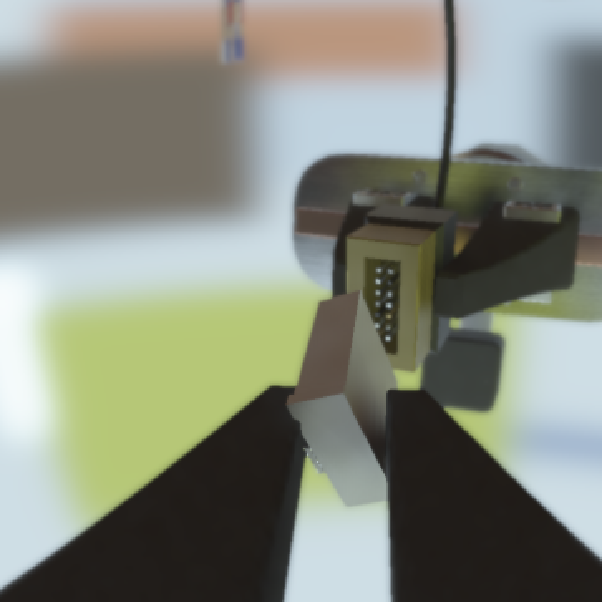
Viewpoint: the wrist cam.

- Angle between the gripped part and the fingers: 9 deg
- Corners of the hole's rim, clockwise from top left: (364, 256), (400, 261), (397, 355), (362, 349)
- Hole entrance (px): (381, 307)
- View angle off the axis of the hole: 28 deg
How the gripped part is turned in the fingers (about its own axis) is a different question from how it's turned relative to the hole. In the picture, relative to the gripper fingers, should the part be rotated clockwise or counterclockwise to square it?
It should be rotated clockwise.
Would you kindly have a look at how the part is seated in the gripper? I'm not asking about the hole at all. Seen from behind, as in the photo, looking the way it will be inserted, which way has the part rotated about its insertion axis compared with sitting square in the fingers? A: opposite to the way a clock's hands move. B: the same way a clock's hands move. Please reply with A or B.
A
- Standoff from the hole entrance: 17 mm
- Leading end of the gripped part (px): (359, 341)
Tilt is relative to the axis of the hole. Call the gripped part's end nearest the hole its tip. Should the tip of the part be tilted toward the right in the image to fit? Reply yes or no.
yes
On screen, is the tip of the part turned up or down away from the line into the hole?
up
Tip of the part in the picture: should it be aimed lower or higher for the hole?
lower
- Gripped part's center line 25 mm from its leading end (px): (347, 439)
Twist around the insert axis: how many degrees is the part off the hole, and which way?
18°, counterclockwise
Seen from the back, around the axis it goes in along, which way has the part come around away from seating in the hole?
Counterclockwise
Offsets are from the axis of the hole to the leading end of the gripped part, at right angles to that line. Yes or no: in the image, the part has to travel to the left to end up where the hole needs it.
Yes
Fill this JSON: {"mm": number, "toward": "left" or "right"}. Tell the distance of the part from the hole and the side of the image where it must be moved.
{"mm": 2, "toward": "left"}
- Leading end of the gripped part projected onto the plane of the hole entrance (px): (390, 308)
